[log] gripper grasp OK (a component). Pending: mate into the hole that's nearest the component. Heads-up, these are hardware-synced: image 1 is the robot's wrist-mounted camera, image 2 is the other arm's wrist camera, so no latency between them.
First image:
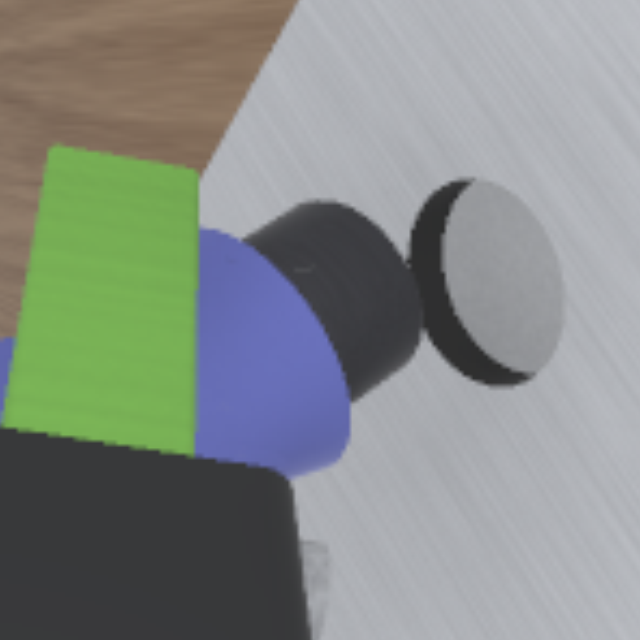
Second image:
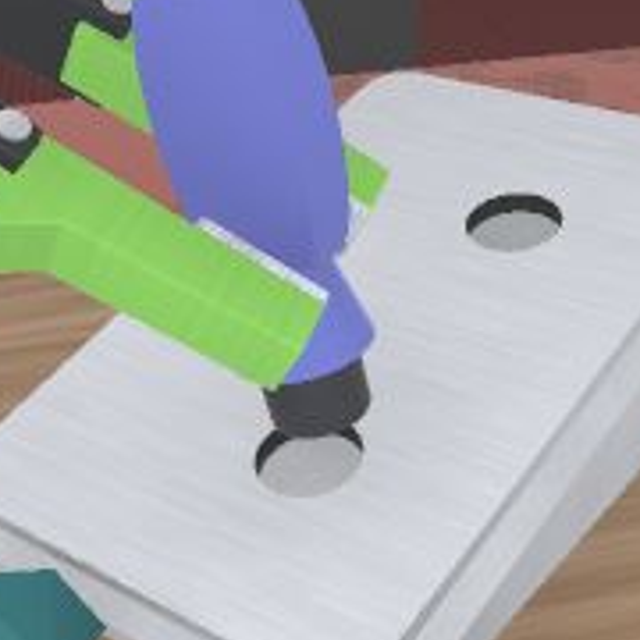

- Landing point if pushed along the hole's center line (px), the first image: [449, 254]
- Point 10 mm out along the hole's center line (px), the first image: [393, 313]
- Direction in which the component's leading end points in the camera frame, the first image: [0.75, -0.51, 0.42]

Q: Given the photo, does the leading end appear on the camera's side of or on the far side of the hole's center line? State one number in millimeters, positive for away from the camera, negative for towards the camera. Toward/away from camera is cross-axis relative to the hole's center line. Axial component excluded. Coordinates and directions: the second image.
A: -2.1
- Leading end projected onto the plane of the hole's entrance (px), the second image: [332, 459]

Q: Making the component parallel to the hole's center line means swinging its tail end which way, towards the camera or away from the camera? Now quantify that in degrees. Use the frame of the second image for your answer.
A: Towards, 14°
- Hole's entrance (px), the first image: [481, 284]
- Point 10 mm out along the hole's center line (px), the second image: [297, 411]
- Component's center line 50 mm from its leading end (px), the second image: [233, 88]
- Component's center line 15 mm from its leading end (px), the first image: [219, 373]

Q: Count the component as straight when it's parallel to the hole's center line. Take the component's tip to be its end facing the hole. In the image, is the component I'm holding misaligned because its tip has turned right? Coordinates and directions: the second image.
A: Yes
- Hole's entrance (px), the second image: [308, 455]
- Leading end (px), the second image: [322, 411]
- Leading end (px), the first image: [354, 283]

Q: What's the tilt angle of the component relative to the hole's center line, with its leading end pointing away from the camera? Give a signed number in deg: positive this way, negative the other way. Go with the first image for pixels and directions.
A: -3

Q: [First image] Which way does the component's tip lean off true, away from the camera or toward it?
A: Toward

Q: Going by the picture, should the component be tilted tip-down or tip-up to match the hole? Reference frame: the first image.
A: tip-down

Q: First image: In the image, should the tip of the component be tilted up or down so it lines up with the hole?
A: down

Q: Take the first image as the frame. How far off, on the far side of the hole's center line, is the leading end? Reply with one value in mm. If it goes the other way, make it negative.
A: 2.6

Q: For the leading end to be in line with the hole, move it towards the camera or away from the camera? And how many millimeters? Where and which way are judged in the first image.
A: Towards, 2.6 mm
